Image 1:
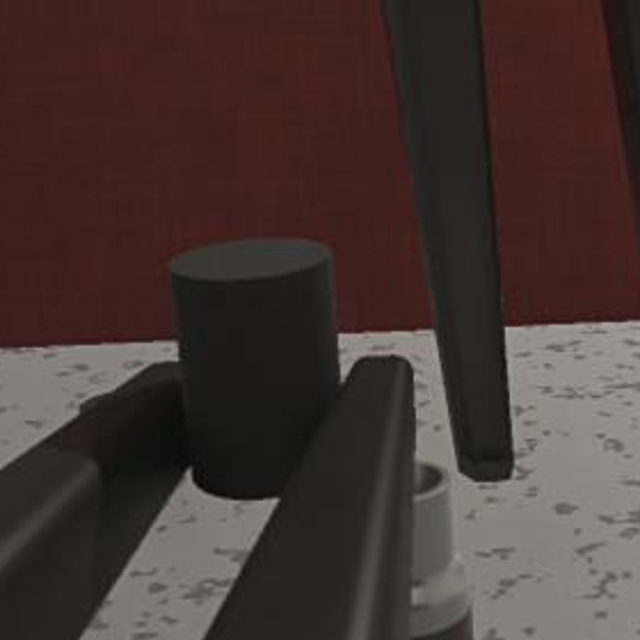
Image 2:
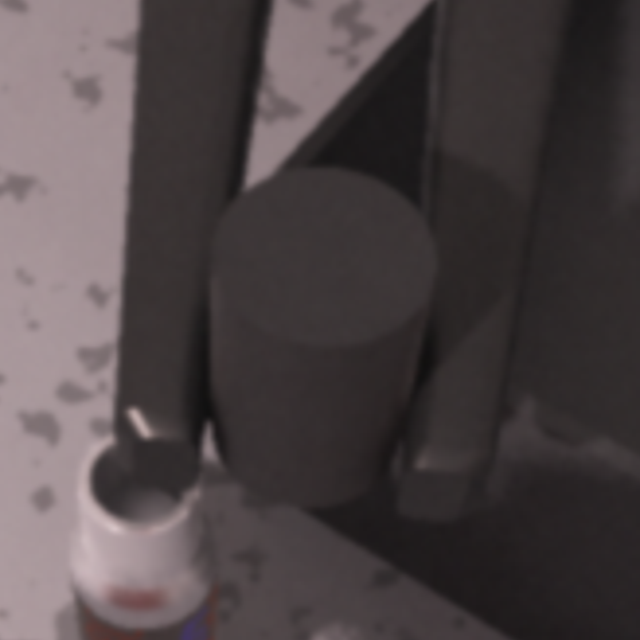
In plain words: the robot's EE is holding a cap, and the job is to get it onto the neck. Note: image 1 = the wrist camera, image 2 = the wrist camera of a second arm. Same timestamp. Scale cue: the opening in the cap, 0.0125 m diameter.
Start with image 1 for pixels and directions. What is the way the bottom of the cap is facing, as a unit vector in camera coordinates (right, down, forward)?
[0.02, 0.97, 0.23]

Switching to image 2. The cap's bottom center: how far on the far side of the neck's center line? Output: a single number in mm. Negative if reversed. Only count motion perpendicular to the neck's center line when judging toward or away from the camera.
+3.4

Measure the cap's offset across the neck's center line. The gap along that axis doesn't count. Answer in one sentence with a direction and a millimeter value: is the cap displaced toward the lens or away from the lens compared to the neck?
It is displaced 3.4 mm away from the lens.

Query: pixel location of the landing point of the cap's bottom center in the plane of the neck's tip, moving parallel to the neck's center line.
(302, 451)

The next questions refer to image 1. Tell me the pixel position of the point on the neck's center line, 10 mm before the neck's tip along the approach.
(399, 401)

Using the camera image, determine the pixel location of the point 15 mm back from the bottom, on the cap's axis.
(259, 343)

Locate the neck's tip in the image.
(404, 479)

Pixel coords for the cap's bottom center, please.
(270, 467)

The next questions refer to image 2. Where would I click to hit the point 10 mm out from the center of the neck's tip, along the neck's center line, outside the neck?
(135, 420)

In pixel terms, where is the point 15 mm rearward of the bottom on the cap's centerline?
(316, 329)

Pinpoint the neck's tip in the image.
(139, 478)

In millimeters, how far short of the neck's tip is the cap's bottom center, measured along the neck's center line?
4.4 mm

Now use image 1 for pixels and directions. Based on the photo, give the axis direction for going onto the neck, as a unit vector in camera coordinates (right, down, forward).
[0.02, 0.97, 0.23]

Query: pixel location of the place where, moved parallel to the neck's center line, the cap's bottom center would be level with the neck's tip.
(274, 502)

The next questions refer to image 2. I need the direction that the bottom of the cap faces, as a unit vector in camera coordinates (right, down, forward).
[-0.05, 0.51, 0.86]

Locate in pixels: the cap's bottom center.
(305, 425)

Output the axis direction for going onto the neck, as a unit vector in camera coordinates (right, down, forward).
[-0.05, 0.51, 0.86]
